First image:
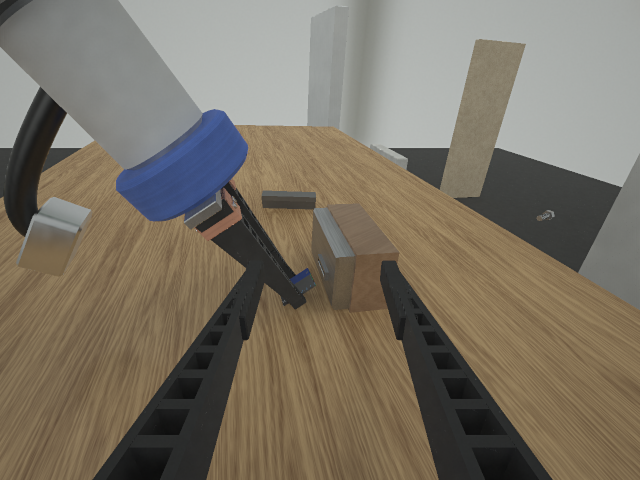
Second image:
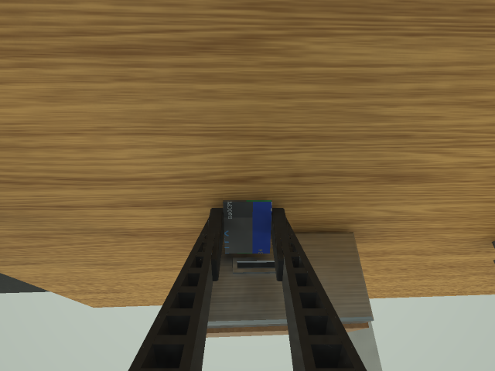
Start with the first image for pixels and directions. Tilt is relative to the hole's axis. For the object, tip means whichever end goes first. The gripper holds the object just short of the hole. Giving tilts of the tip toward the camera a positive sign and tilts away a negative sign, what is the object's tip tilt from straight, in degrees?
+17°

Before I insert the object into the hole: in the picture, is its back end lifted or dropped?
Dropped

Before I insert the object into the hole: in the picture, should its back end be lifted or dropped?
Lifted

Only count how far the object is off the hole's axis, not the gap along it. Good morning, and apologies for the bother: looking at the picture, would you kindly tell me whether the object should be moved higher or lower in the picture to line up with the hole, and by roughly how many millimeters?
Higher, by 7.6 mm

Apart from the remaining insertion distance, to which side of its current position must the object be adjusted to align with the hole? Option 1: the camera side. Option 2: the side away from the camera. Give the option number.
2
